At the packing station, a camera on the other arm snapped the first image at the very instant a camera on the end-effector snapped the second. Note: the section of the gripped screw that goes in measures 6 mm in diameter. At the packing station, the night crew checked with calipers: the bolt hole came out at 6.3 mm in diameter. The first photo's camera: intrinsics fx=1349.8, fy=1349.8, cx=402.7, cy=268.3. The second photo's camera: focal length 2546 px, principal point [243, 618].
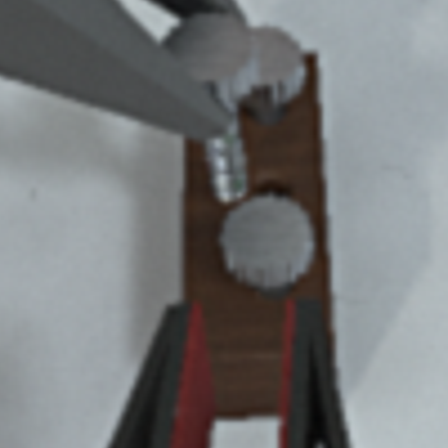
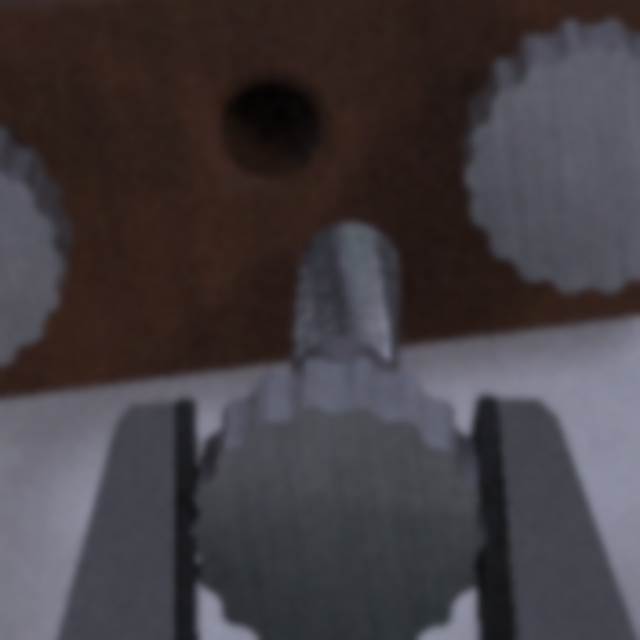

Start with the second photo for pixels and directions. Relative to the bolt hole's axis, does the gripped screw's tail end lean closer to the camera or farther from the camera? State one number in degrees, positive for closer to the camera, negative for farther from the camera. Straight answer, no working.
0
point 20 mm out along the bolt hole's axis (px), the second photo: [257, 259]
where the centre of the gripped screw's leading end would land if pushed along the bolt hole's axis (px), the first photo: [233, 210]
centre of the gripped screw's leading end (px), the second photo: [349, 267]
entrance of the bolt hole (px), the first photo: [269, 190]
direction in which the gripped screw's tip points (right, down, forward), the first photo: [-0.01, 0.55, 0.83]
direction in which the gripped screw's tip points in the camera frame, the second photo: [0.05, -0.50, 0.86]
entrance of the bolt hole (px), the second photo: [269, 135]
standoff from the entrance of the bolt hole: 7 mm
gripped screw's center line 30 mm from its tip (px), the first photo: [210, 67]
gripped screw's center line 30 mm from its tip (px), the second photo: [338, 497]
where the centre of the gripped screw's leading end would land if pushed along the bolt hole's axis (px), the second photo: [349, 223]
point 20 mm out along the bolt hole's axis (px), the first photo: [261, 117]
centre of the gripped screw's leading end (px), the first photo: [229, 186]
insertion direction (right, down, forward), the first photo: [-0.01, 0.55, 0.84]
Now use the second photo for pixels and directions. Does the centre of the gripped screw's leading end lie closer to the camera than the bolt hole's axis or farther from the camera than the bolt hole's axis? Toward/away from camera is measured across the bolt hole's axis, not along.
farther
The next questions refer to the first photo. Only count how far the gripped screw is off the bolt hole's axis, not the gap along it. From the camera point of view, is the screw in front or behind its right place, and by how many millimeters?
In front, 3 mm
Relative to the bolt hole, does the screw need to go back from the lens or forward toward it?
Back from the lens, 3 mm.
